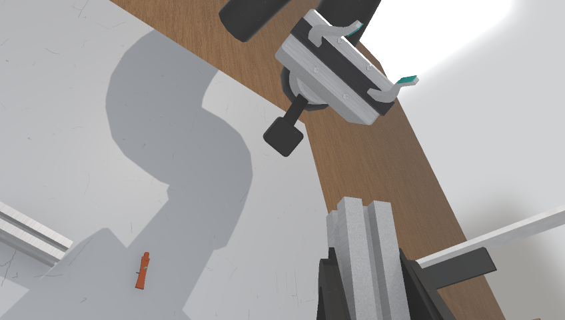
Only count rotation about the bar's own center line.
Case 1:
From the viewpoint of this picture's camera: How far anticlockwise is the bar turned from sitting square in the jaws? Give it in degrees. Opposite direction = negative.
-14.2
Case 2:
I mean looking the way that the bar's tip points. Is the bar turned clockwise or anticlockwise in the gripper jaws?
Clockwise
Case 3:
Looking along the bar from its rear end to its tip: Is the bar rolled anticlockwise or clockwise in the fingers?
Clockwise
